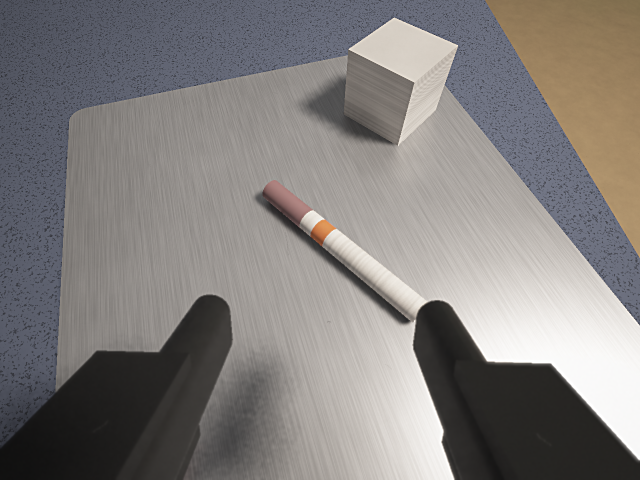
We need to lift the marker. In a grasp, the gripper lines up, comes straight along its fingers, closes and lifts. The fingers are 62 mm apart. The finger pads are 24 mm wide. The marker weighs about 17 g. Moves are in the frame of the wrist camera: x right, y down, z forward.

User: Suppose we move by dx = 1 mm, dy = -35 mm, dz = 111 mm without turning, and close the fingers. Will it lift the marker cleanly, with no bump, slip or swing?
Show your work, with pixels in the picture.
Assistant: Open fingertips: (276, 230) and (369, 232)
Their height above the table: 20 mm
Way in: clear.
The fingers overlap it by 8 mm from their tips.
They meet a corner or a slope.
That's too steep for friction to hold.
Answer: No.

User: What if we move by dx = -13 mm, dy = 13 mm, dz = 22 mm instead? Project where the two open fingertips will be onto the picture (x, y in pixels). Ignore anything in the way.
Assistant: (216, 340) and (367, 344)

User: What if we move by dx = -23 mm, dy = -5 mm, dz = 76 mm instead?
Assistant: (226, 281) and (336, 283)

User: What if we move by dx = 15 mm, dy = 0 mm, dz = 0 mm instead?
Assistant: (275, 322) and (456, 327)

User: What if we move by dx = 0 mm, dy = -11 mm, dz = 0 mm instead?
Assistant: (233, 289) and (413, 293)

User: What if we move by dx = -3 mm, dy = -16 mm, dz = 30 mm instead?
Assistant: (243, 269) and (387, 273)

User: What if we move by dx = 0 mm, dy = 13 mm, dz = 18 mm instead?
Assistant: (244, 345) and (400, 349)

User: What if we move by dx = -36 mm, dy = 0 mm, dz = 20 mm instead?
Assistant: (156, 310) and (309, 314)

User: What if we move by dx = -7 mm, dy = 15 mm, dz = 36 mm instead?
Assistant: (236, 337) and (374, 340)
